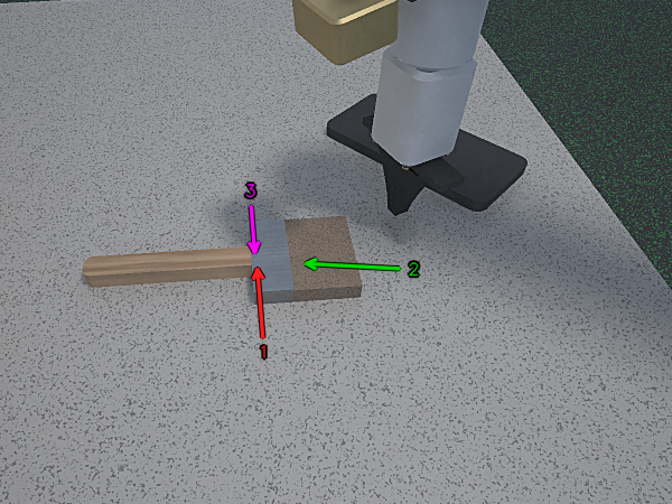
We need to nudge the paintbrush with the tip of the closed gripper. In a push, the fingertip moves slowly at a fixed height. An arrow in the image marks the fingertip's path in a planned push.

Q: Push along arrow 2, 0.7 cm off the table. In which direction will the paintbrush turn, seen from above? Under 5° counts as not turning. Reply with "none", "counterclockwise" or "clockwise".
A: none
